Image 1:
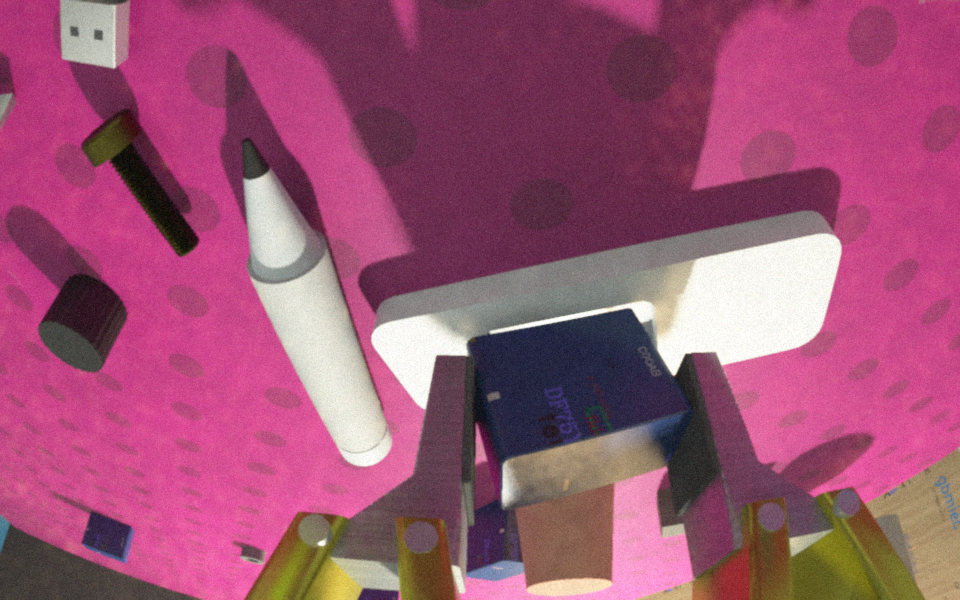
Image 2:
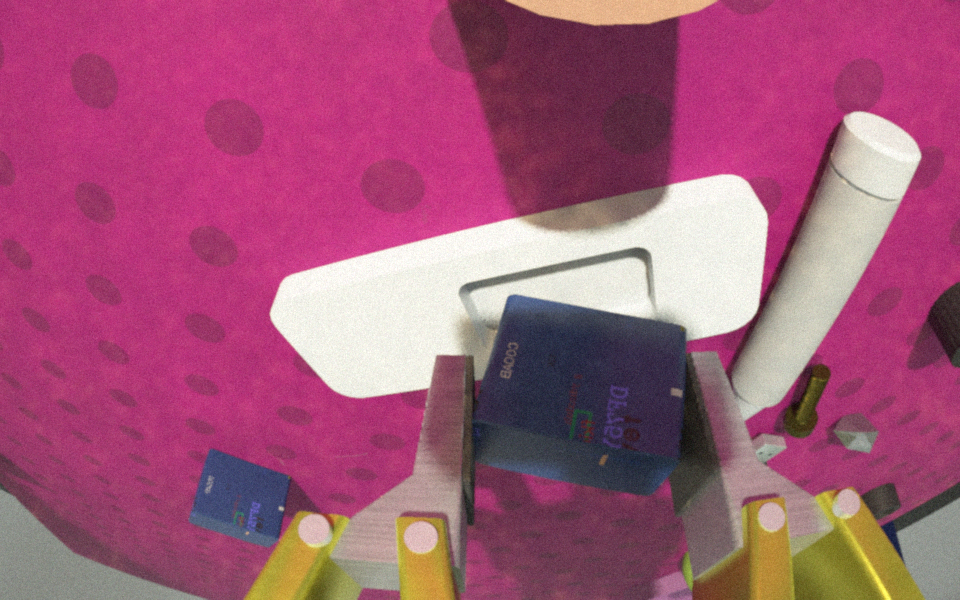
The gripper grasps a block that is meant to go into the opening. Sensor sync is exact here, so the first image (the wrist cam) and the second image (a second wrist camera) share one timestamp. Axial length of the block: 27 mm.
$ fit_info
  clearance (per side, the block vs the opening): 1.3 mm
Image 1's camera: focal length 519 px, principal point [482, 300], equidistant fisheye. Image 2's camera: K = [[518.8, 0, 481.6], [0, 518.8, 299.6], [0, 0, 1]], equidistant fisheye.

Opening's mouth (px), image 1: [573, 349]
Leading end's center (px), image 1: [550, 355]
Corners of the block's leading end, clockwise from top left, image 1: [465, 336], [634, 304], [618, 369], [469, 401]
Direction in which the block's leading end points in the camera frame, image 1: [-0.23, -0.65, 0.73]
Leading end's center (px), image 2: [591, 338]
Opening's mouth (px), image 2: [562, 305]
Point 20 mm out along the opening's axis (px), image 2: [572, 390]
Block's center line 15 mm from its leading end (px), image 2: [580, 404]
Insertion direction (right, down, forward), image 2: [0.01, -0.73, 0.68]
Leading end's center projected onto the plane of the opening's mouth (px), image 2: [588, 320]
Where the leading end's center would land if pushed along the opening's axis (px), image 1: [548, 336]
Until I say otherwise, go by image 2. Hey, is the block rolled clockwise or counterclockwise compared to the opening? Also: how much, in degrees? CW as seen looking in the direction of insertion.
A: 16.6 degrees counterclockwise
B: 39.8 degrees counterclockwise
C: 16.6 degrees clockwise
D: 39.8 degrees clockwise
C
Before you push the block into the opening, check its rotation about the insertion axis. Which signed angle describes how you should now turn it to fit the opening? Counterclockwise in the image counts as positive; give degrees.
+16.6°
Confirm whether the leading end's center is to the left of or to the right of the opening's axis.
Right
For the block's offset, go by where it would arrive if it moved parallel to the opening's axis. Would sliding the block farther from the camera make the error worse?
Yes
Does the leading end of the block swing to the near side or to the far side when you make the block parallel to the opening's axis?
Far side
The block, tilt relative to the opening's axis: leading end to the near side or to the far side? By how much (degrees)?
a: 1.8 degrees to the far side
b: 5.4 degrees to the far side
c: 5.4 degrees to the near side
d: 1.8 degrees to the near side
d
